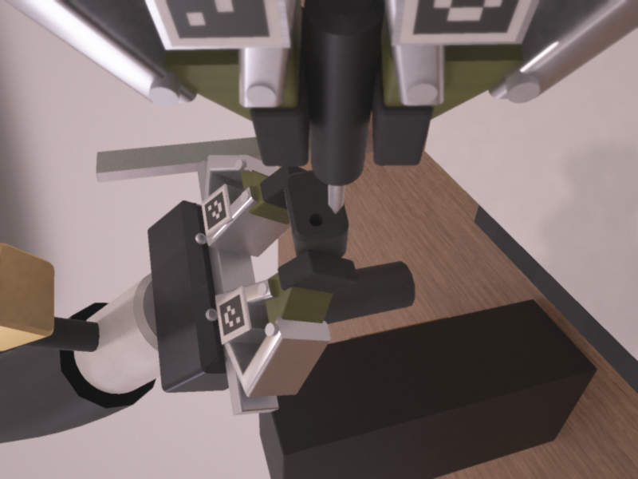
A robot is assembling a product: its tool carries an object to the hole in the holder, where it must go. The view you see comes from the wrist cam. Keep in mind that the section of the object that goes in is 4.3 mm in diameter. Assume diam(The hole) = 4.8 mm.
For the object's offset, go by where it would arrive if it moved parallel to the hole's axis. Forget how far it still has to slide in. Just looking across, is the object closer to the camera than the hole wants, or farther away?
closer

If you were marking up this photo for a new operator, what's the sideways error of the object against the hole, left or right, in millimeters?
Right, 6 mm

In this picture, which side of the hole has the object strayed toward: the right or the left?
It has strayed toward the right.

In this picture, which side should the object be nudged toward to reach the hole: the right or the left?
It should be nudged toward the left.
